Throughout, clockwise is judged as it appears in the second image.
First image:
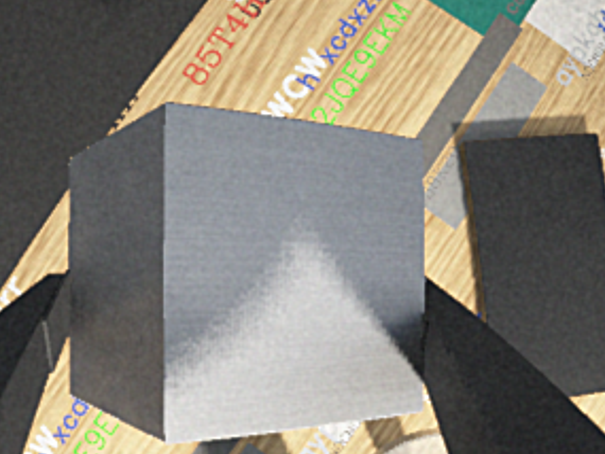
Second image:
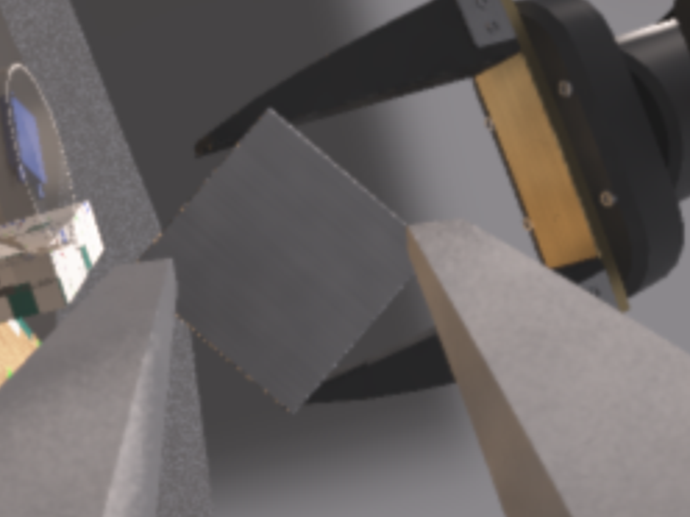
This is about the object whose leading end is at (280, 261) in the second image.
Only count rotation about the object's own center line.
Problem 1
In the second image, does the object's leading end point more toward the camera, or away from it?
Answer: Toward
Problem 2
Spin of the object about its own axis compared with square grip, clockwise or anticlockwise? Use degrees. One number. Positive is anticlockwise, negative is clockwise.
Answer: +29.0
